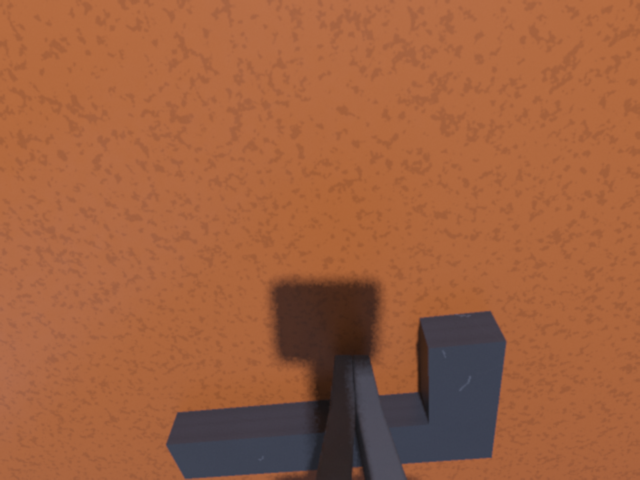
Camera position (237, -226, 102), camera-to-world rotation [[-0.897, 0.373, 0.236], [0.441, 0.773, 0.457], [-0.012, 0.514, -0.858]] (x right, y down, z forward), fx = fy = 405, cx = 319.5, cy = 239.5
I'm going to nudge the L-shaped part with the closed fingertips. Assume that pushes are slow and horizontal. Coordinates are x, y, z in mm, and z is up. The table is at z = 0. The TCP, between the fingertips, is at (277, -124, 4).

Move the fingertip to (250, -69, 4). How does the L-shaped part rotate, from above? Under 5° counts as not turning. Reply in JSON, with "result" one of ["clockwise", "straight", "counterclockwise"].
{"result": "clockwise"}

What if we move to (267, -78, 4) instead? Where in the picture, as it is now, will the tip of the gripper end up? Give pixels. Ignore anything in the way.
(420, 432)
